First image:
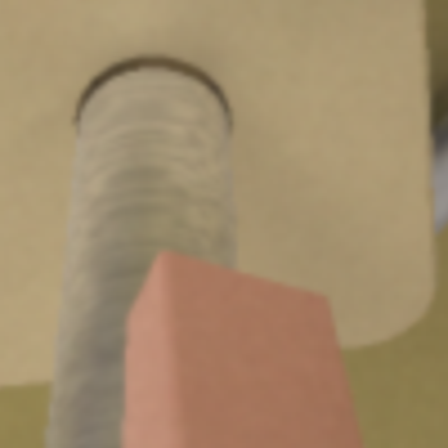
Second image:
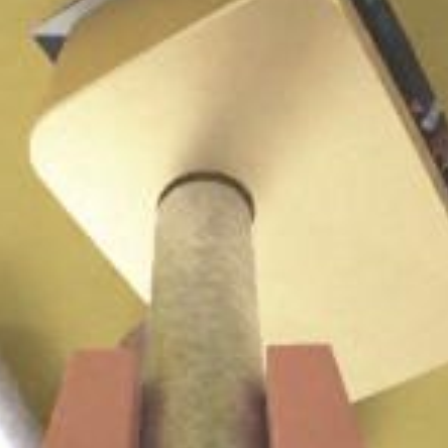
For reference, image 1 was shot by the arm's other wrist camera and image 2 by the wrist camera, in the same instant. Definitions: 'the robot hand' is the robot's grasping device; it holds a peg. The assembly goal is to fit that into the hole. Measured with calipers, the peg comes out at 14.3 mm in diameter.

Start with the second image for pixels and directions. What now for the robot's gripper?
It's lined up and straight, so push it straight in.
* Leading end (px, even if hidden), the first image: x=154, y=122
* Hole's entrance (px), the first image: x=153, y=123
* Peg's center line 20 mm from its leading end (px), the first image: x=151, y=255
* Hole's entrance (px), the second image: x=205, y=212
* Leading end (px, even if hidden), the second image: x=203, y=213
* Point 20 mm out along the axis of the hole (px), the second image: x=204, y=299
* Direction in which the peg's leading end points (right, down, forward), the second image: [-0.03, -0.59, 0.81]
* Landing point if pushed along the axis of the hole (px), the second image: x=203, y=212
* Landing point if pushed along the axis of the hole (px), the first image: x=154, y=121
